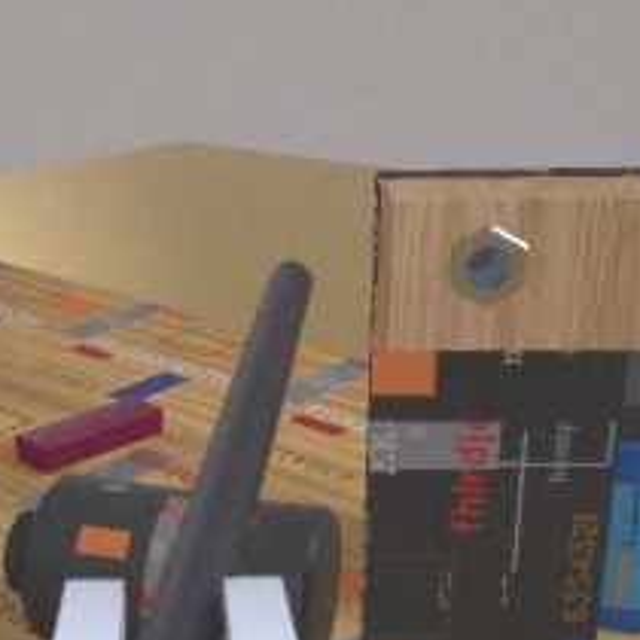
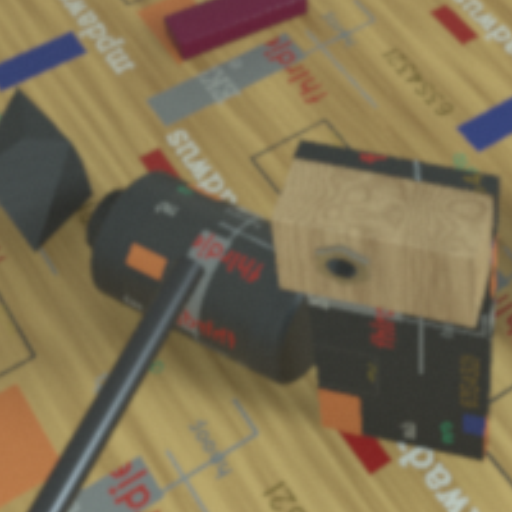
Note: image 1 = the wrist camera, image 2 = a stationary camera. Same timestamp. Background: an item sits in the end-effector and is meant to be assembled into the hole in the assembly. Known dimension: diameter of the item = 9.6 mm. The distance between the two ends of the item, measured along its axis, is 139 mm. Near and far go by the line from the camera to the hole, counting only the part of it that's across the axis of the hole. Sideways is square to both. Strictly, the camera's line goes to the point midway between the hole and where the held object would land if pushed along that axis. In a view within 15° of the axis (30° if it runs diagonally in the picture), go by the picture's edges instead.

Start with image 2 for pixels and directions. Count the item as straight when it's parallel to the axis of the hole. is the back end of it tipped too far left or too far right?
left
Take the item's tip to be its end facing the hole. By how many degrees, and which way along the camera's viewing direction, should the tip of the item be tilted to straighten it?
6° away from the camera
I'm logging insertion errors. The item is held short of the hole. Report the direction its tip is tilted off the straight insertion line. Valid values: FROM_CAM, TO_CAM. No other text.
TO_CAM
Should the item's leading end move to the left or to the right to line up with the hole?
Right
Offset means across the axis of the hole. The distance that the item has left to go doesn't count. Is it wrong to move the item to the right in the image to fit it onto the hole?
No
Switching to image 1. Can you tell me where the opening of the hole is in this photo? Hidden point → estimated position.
(489, 267)
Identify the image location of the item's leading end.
(291, 282)
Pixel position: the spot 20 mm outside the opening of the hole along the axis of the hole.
(508, 293)
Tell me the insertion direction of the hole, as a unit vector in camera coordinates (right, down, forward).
[0.06, -0.34, 0.94]
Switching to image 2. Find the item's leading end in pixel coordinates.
(190, 265)
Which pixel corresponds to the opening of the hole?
(341, 268)
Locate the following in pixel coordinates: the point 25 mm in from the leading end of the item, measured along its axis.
(149, 336)
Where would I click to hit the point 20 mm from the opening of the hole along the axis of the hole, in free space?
(321, 324)
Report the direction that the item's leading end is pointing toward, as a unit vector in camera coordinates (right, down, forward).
[0.35, -0.69, 0.64]
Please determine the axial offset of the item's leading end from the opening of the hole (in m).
0.0092 m
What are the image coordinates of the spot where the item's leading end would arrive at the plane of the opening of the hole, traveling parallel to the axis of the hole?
(201, 240)
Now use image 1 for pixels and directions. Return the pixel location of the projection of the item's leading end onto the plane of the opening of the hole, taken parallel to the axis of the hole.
(289, 270)
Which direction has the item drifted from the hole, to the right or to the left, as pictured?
It has drifted to the left.
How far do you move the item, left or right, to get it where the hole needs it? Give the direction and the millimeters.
40.2 mm right
